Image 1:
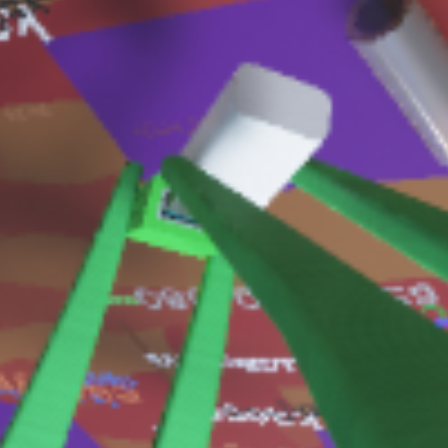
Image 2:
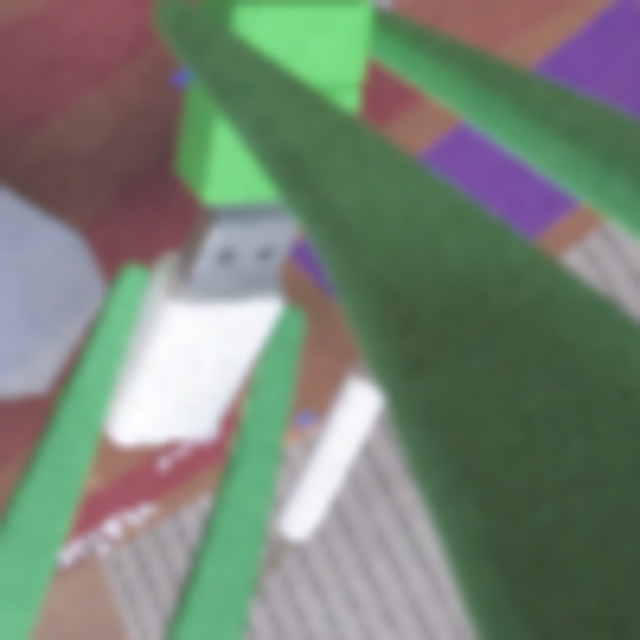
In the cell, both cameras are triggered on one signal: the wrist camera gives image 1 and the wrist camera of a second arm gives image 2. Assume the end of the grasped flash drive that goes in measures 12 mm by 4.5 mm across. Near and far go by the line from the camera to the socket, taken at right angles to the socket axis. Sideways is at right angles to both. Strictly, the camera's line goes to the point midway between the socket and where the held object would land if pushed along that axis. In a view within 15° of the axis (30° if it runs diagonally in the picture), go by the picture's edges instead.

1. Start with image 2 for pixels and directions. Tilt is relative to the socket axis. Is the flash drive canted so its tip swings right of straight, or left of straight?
Right

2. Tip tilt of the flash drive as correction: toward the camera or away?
As correction, the tip should be tilted 16° away from the camera.

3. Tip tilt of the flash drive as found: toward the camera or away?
As found, the tip is tilted 16° toward the camera.
